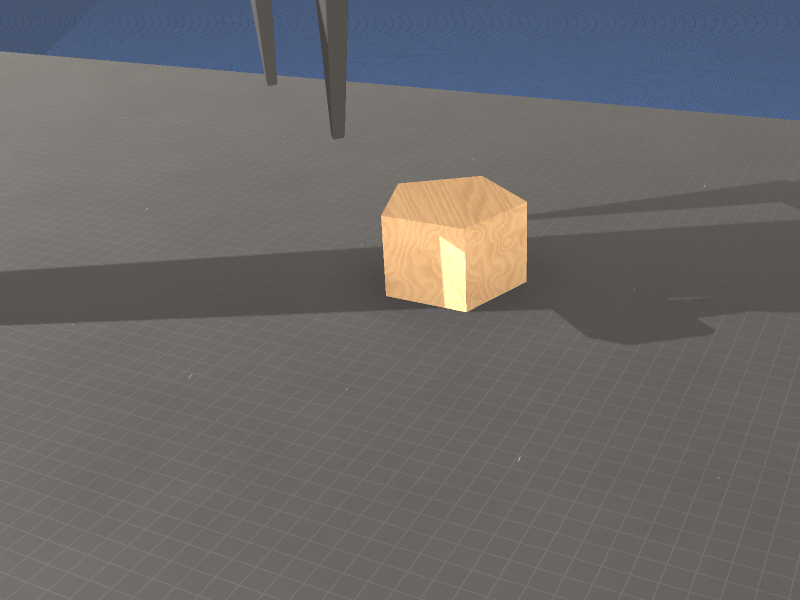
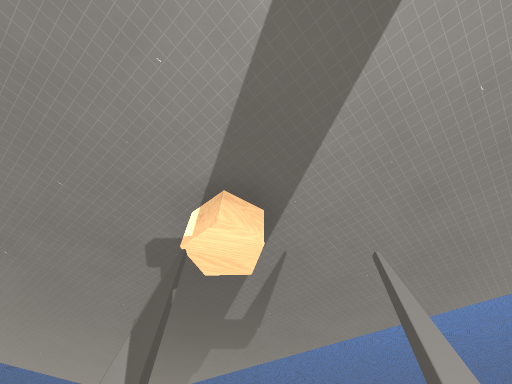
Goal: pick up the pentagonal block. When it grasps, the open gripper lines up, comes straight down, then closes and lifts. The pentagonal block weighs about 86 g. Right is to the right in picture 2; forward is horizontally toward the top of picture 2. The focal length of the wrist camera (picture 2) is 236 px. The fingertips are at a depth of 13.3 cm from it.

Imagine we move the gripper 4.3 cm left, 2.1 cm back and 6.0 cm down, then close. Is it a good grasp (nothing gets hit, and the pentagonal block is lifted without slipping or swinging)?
No

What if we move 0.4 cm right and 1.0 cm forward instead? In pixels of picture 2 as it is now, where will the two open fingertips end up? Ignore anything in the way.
(189, 240) and (385, 242)

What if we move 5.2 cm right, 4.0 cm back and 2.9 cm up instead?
(276, 339) and (465, 343)
